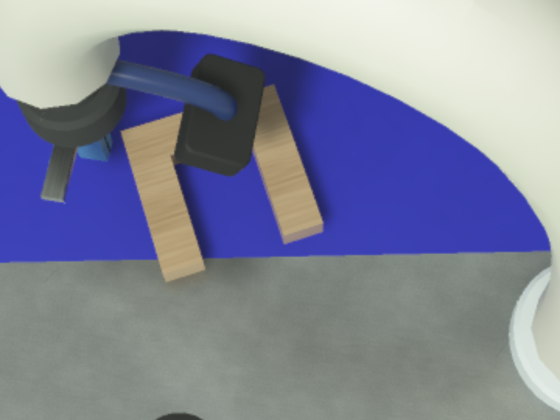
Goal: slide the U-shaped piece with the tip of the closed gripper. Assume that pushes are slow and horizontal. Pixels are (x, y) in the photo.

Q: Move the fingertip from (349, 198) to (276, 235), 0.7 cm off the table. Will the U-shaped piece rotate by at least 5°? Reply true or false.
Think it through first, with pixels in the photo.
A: In the photo, it goes mostly left.
The center of mass is at (217, 170).
The push's line passes below the center of mass.
Pushing left, below the center of mass, turns it clockwise.
Answer: true
